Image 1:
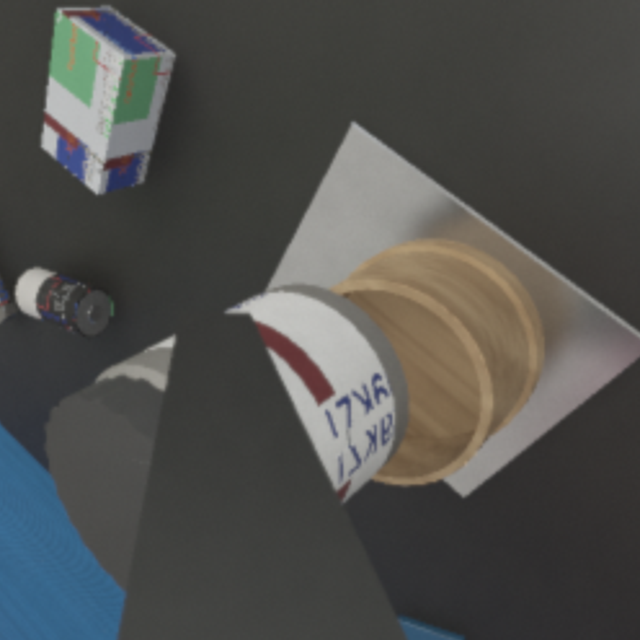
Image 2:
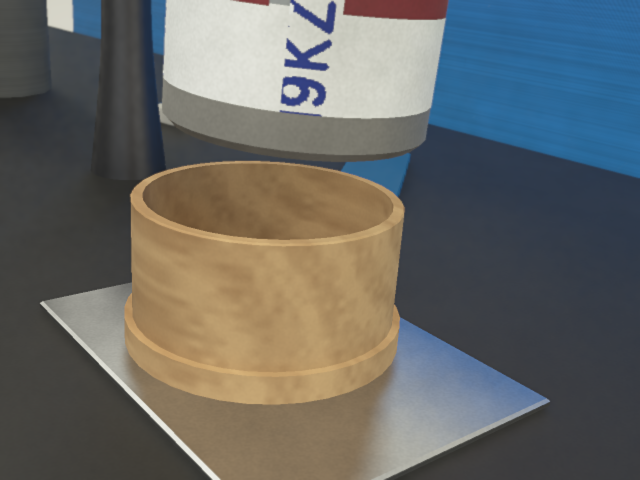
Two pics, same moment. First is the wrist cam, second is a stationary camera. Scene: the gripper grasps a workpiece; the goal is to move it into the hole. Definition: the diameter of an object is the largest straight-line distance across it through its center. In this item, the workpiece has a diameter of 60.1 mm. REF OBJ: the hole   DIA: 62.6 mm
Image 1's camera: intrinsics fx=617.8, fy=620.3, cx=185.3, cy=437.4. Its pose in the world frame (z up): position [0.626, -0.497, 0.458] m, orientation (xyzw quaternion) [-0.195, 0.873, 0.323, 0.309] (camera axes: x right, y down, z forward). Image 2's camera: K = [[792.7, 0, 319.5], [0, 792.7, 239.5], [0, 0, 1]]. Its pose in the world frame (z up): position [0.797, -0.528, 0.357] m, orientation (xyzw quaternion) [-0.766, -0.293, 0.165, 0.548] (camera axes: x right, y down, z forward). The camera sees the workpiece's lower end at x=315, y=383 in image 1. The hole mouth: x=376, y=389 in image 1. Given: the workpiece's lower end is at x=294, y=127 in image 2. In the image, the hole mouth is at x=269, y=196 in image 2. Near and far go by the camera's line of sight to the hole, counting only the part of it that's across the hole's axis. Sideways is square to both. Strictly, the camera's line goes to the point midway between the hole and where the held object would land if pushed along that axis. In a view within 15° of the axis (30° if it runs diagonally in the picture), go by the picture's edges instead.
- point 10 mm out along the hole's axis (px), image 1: x=360, y=402
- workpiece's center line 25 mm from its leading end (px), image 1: x=262, y=420
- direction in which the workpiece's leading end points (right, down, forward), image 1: [0.70, -0.44, 0.57]
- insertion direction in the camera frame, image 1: [0.67, -0.44, 0.60]
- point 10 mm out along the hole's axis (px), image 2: x=271, y=157
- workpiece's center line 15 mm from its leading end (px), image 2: x=301, y=61
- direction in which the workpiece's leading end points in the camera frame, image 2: [-0.11, 0.93, 0.35]
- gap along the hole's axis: 20.3 mm
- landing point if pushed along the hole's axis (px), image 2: x=289, y=211
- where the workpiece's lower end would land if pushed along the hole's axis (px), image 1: x=351, y=358
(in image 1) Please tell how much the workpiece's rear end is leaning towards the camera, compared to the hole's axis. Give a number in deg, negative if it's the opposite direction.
-2
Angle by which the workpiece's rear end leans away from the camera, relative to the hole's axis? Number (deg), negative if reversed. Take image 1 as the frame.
2
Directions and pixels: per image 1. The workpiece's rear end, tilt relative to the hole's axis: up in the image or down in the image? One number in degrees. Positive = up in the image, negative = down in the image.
1
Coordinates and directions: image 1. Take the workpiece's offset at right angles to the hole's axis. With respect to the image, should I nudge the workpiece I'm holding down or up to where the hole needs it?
down
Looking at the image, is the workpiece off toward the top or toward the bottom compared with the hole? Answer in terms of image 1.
It's off toward the top of the image.
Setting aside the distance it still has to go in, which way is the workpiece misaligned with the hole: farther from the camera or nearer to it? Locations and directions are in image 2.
Nearer
